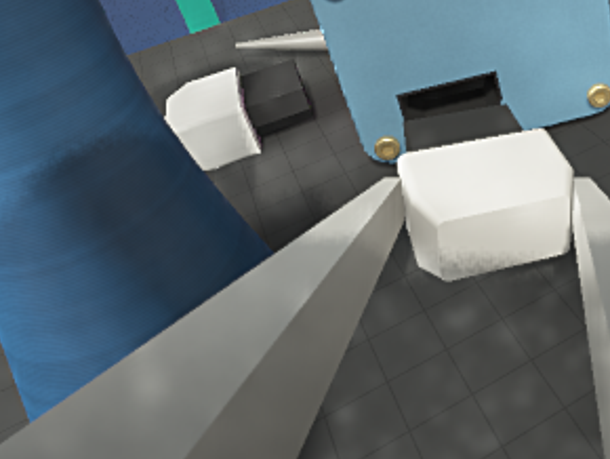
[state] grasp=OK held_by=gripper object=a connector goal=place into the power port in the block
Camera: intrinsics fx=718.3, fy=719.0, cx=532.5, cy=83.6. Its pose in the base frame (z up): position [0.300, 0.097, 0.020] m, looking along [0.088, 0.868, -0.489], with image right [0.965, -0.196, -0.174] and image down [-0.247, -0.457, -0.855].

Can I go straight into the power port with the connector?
No. Tilt the connector's rear end 9° left, pivoting on its tip. Turn it 10° counterclockwise, as seen from its rear end. Move the connector 4 mm to the far side. Then slide it straight in.
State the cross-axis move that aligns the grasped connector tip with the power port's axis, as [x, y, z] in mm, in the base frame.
[-0.3, 0.0, -3.8]
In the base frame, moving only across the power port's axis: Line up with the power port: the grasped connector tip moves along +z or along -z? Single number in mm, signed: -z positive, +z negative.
4
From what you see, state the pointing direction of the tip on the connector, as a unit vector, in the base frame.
[-0.13, 0.99, 0.00]
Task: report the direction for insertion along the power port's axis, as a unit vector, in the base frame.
[0.02, 1.00, 0.00]
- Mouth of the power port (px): (452,106)
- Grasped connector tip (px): (457,134)
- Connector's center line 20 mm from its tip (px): (482,188)
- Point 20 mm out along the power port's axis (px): (460,153)
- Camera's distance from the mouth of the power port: 16.5 cm
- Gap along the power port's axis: 19 mm
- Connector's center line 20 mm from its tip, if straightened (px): (466,193)
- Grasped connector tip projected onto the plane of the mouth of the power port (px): (450,91)
